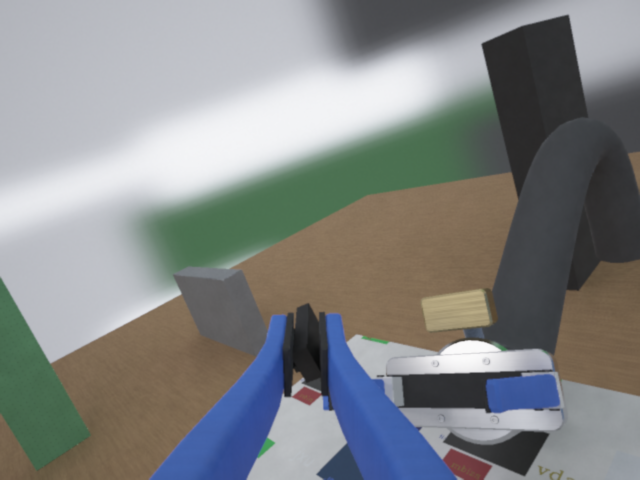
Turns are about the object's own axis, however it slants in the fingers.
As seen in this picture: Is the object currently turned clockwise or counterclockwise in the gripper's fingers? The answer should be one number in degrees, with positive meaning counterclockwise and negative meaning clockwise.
+24
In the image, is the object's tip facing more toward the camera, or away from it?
Away
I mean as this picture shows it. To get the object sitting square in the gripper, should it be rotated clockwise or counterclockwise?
Clockwise
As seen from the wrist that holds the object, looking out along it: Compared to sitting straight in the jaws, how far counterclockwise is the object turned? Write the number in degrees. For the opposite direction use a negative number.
+24
